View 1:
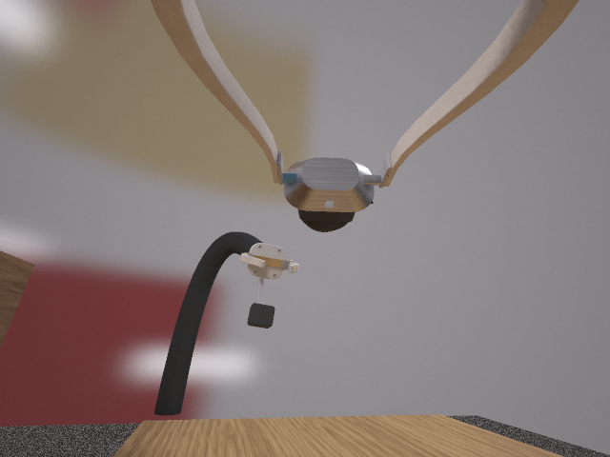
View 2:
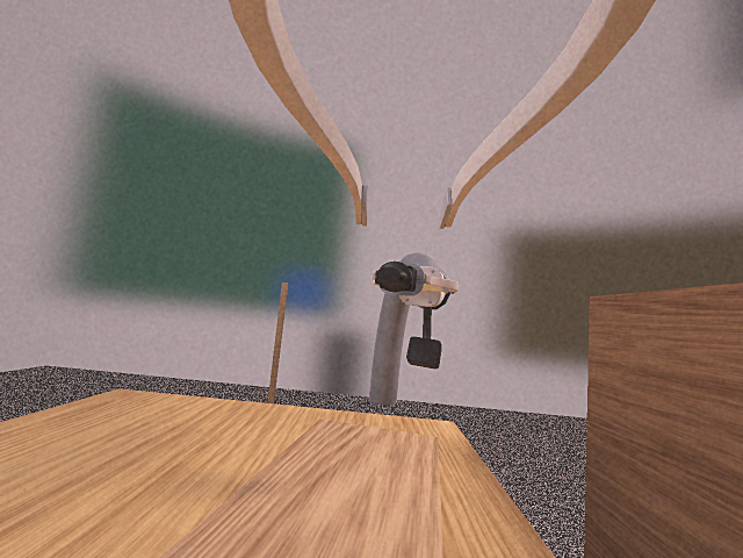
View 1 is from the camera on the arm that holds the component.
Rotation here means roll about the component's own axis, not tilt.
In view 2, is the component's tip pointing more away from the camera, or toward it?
toward
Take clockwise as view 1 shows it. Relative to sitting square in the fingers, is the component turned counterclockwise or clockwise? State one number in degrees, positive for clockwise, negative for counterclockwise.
0
